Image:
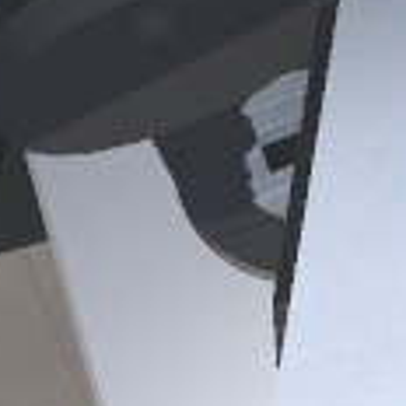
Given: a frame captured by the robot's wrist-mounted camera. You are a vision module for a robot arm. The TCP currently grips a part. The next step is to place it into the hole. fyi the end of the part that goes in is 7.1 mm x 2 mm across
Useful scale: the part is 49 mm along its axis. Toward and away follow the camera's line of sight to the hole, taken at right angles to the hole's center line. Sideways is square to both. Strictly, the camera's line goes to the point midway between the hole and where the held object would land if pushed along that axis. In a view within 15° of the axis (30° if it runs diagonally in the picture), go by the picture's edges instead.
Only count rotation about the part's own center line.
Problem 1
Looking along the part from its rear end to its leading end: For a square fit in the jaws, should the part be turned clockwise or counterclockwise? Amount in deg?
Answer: 24° clockwise
